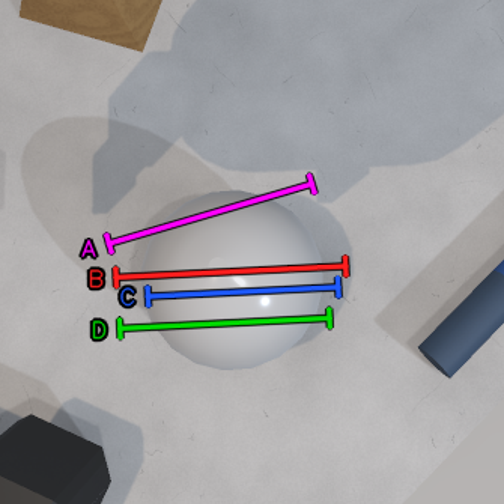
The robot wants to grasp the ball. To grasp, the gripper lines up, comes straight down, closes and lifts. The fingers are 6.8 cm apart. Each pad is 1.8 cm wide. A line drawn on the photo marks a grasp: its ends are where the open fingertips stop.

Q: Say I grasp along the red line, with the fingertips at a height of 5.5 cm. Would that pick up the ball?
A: No
